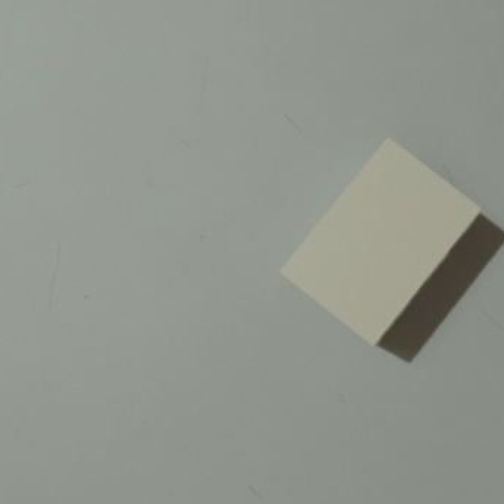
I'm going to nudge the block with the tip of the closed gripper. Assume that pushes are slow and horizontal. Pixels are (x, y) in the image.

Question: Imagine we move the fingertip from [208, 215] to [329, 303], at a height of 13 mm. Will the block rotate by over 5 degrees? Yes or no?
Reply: Yes

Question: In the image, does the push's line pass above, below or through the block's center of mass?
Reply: Below it

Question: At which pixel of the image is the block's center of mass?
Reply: [382, 244]
